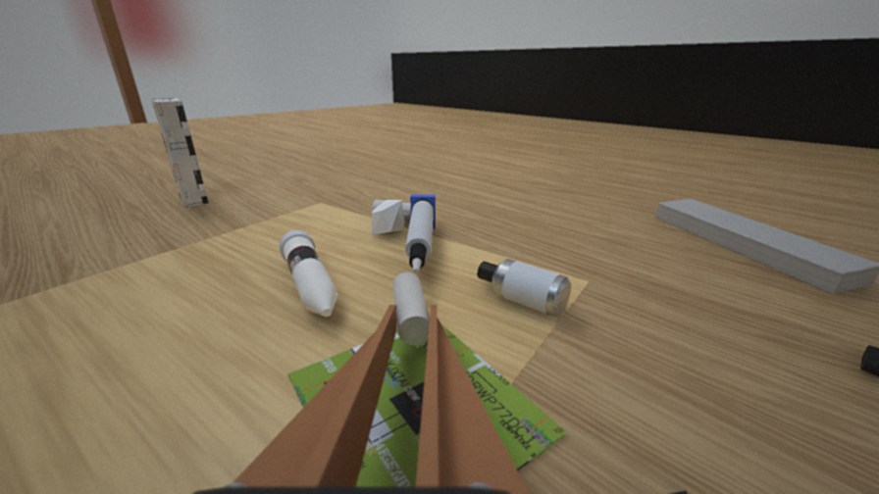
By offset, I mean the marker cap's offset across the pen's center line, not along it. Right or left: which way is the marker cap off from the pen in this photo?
It's off to the left.
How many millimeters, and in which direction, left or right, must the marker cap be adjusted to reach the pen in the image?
3.9 mm, right
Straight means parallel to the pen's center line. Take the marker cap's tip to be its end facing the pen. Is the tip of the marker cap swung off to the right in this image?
No.
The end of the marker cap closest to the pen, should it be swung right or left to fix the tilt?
It should be swung right.
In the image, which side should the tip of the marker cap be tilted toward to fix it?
Right
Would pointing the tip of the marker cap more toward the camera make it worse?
No
